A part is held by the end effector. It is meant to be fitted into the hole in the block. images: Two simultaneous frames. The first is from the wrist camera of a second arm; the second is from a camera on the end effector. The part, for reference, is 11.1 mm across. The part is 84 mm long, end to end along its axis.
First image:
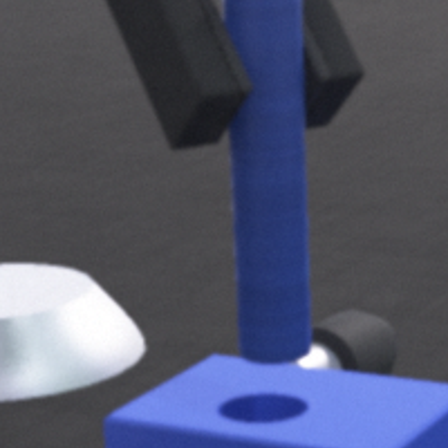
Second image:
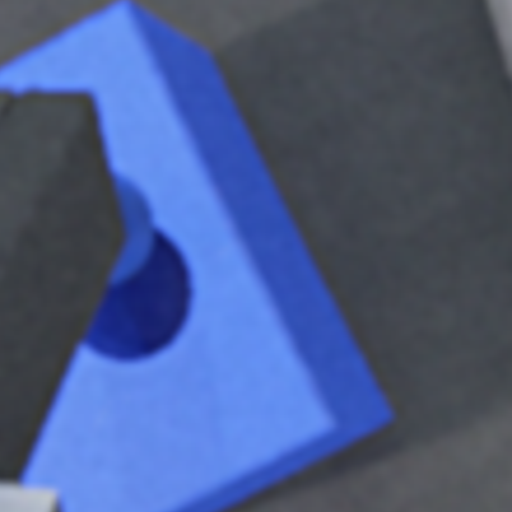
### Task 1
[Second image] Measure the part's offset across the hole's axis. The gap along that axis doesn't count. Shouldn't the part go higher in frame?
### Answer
No
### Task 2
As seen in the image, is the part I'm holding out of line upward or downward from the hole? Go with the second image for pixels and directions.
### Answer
upward
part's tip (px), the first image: (275, 353)
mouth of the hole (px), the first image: (262, 408)
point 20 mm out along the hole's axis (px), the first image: (258, 285)
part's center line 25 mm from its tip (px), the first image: (269, 192)
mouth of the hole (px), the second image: (126, 290)
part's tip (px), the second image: (99, 227)
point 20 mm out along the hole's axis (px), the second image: (53, 279)
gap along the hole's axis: 10.6 mm
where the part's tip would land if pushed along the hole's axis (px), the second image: (135, 236)
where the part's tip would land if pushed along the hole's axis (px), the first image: (277, 418)
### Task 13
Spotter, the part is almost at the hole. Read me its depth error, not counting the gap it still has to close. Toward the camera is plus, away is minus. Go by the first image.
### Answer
+5.1 mm
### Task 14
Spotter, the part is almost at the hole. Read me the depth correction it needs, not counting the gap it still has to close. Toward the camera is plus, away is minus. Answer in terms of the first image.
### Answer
-5.1 mm
